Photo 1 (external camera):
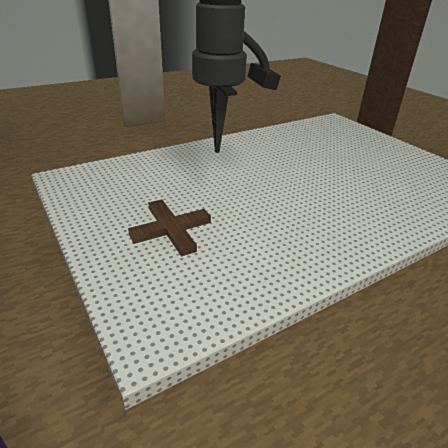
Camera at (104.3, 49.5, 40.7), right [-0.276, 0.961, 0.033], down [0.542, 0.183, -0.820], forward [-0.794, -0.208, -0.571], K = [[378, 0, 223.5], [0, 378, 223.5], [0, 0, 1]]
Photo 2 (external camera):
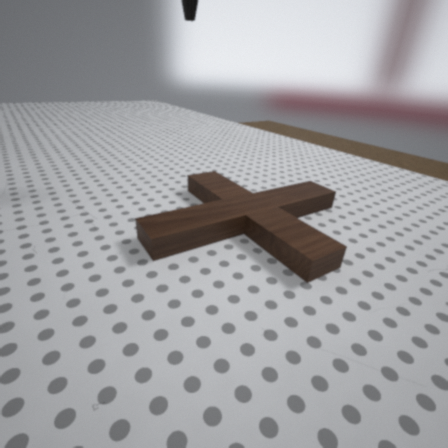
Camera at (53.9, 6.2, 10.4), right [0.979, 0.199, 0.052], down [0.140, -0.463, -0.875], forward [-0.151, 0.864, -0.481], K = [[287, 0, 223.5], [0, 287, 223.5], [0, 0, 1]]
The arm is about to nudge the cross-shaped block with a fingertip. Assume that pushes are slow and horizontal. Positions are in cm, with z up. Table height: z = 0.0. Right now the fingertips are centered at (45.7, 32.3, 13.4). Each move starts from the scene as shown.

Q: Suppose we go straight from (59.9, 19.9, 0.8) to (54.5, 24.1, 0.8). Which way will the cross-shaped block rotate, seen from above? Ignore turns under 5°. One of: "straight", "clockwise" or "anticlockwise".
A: straight

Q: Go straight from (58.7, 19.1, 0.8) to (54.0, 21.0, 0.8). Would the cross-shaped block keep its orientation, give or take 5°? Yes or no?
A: No

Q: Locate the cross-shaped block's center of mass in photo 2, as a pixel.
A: (248, 212)
